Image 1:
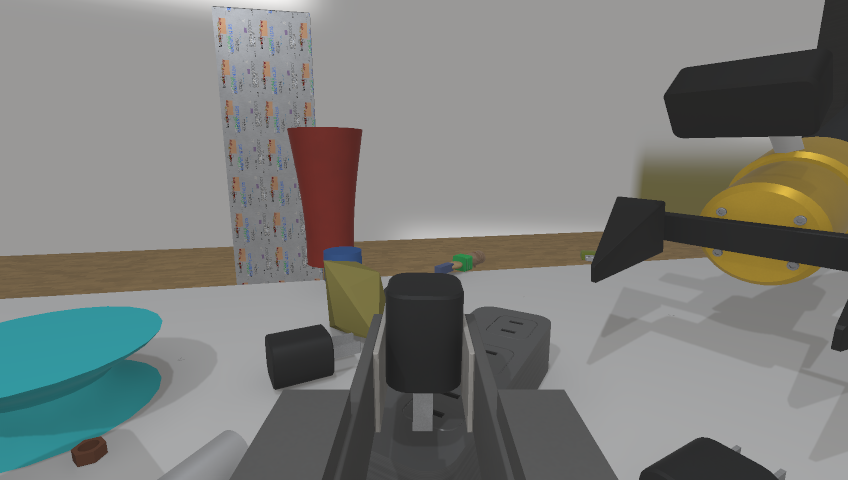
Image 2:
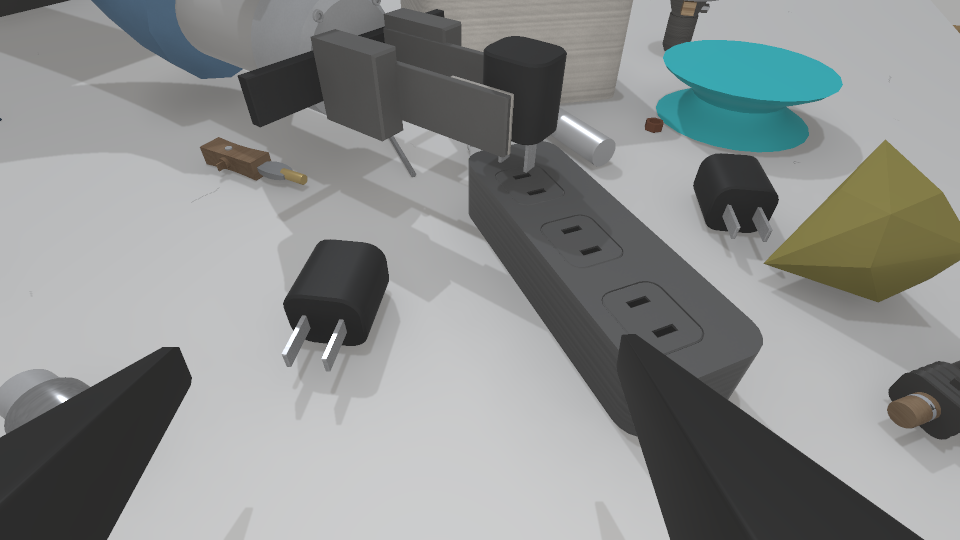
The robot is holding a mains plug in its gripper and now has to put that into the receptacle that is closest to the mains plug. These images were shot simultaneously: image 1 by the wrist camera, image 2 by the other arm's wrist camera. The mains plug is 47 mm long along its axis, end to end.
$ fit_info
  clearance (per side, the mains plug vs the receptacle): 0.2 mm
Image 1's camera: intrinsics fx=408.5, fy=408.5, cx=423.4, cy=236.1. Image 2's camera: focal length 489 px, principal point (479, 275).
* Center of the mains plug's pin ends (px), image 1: (422, 418)
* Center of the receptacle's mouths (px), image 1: (442, 403)
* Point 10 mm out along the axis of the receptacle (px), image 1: (442, 377)
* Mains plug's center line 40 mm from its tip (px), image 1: (424, 304)
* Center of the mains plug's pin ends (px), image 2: (516, 164)
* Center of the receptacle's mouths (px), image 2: (529, 183)
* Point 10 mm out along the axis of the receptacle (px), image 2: (531, 162)
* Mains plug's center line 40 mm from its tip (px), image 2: (523, 69)
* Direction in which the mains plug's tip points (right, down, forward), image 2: [-0.02, 0.72, 0.70]
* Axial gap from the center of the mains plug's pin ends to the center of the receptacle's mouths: 1.6 mm
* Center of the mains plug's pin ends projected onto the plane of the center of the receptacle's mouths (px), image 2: (515, 168)
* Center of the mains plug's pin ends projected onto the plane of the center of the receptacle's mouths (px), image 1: (422, 422)
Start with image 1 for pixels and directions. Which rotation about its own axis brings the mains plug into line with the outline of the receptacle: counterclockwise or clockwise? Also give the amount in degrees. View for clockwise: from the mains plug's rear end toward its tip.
Clockwise, 30°
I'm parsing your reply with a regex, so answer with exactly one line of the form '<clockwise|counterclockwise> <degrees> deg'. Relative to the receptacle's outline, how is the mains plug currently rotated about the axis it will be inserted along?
counterclockwise 30 deg
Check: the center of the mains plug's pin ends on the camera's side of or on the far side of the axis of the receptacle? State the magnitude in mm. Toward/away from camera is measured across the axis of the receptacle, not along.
Camera's side, 11.3 mm
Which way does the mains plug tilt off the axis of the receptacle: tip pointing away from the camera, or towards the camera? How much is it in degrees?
Towards, 1°
